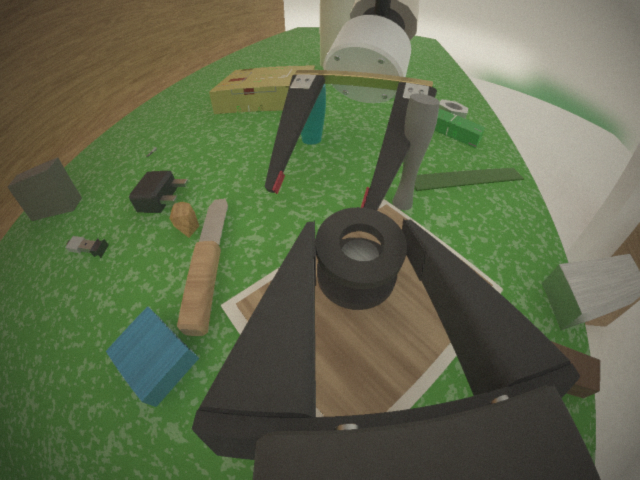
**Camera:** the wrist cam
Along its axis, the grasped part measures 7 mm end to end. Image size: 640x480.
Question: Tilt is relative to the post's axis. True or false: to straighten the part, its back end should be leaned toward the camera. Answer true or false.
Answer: false

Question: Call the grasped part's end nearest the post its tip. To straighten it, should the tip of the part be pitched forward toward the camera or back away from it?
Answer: The tip should be pitched forward toward the camera.
